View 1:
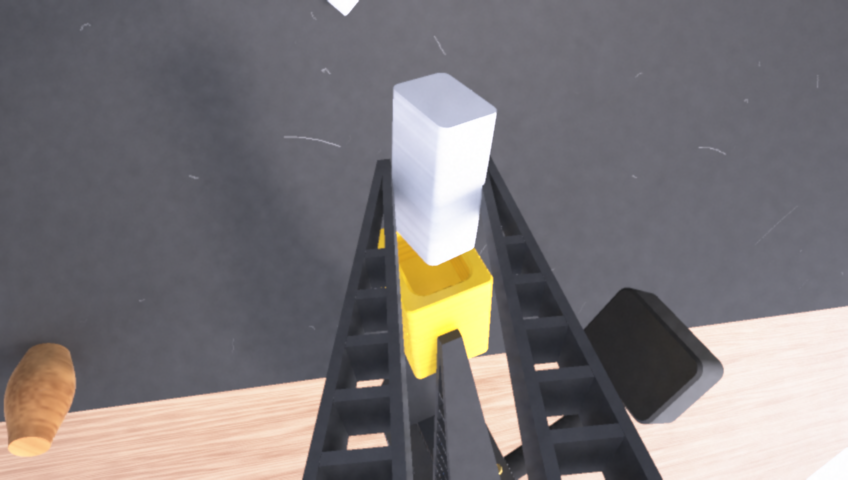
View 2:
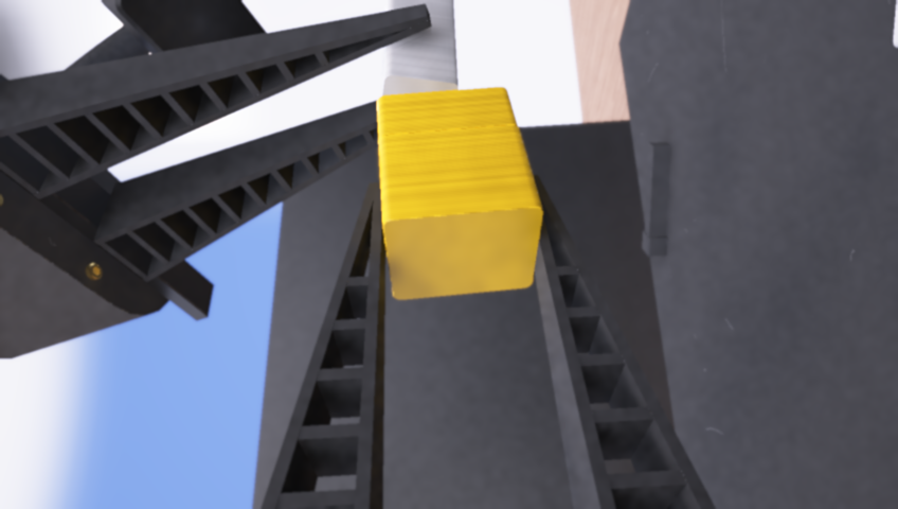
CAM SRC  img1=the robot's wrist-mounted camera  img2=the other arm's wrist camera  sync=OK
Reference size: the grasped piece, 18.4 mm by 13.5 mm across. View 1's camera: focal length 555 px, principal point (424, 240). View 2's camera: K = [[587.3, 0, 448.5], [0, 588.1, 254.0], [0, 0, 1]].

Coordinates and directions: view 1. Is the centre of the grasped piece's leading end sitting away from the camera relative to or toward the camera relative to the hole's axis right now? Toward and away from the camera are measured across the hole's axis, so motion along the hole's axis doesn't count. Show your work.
View 1: tip at (431, 233), hole at (429, 255)
View 2: tip at (418, 99), hole at (443, 133)
Let g be the gap along the axis, d the offset away from view 1's camera, and s the offset to the right in view 1
s ≈ 1.0 mm
In view 1 it looks 5.3 mm out along the axis: 0.6 g + 0.8 d = 5.3
In view 2 it looks -4.8 mm across the axis (right is positive): 0.97 d - 0.24 s = -4.8
Solving: g = 15.1 mm, d = -4.7 mm
Final answer: toward
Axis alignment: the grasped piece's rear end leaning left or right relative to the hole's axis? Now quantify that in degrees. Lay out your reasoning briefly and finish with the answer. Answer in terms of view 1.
Tip at (431, 233)
30 mm back along its center line: (441, 124)
If it were straight, that would be at (425, 136)
The difference has a component of 17.6 px right
At about 5.0 px/mm, that's 17.6 / 5.0 = 3.5 mm
Its rear end leans asin(3.5 / 30) = 7° that way, so its tip points left
Final answer: right, 7°
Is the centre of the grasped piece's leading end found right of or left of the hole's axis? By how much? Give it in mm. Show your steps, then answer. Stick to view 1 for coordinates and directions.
Tip at (431, 233), hole at (429, 255)
Gap along the axis ≈ 15.0 mm
Pushed straight in, it lands at (434, 269)
Its miss has a component of 3.9 px right
Scale that way ≈ 3.8 px/mm
Offset = 3.9 / 3.8 = 1.0 mm
Final answer: right, 1.0 mm
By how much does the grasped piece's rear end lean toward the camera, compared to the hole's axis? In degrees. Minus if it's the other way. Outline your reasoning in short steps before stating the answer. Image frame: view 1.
If it were straight, the grasped piece would be seen about 39° from end-on
It's seen about 47° from end-on
Its rear end leans 47 - 39 = 8° away from the camera, so its tip points toward the camera
Final answer: -8
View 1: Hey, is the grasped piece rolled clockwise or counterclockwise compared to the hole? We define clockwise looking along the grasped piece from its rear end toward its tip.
counterclockwise
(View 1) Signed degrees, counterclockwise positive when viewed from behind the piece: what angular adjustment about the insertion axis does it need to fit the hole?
-11
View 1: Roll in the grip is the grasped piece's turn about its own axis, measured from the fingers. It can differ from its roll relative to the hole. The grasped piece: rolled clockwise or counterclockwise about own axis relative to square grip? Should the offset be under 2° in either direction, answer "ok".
counterclockwise
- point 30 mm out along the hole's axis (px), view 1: (422, 174)
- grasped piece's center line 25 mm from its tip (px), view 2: (418, 34)
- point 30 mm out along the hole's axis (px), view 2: (432, 63)
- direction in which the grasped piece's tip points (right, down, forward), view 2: [0.03, 0.85, -0.52]
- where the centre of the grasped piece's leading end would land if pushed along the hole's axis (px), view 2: (423, 137)
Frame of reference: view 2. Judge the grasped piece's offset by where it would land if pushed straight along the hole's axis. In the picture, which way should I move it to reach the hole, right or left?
right
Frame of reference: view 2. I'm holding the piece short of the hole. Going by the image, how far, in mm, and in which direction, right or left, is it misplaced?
4.8 mm, left
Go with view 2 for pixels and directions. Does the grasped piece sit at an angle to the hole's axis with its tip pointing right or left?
left
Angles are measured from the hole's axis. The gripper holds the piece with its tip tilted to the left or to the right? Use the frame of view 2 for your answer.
The tip is tilted to the left.
